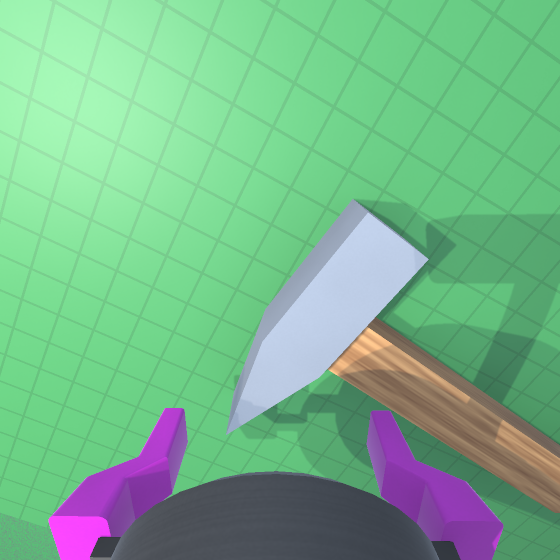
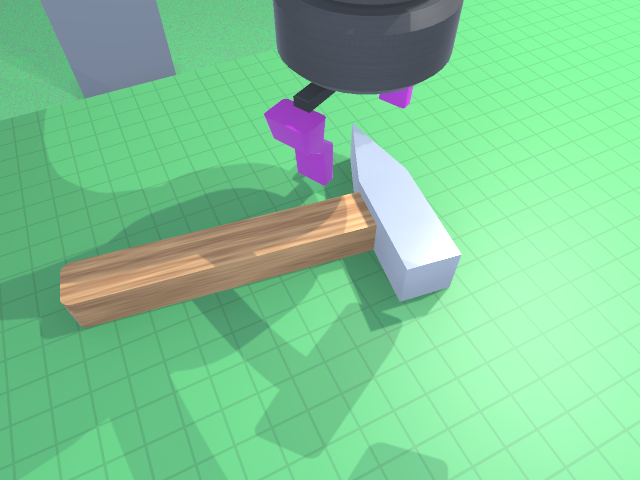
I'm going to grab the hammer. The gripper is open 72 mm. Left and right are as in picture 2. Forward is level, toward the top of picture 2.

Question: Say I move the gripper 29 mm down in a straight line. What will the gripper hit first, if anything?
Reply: The hammer
